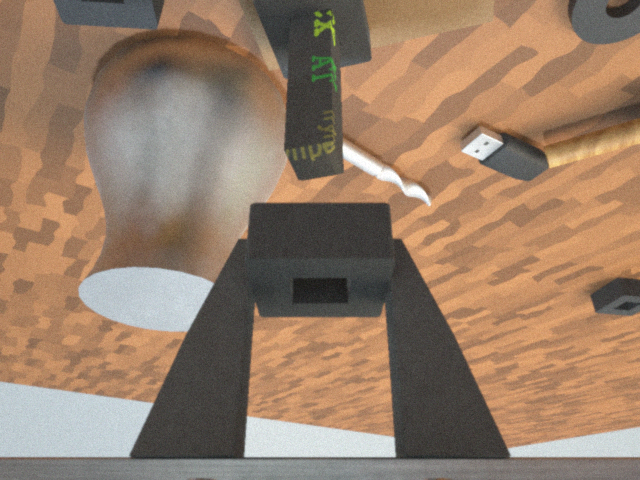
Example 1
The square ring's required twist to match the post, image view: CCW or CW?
CCW
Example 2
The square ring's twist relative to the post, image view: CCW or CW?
CW
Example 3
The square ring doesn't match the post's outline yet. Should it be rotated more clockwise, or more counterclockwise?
It should be rotated more counterclockwise.
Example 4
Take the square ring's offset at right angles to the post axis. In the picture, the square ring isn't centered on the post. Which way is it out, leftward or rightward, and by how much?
Rightward, 1.2 mm
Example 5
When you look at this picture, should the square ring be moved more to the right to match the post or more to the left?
left
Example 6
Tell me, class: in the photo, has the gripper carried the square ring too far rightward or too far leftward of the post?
It has carried it too far rightward.
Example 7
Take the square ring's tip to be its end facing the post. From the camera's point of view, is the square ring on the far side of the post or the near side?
The far side
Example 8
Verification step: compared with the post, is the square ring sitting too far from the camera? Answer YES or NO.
YES
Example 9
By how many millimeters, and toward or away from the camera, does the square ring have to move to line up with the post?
3.5 mm toward the camera.
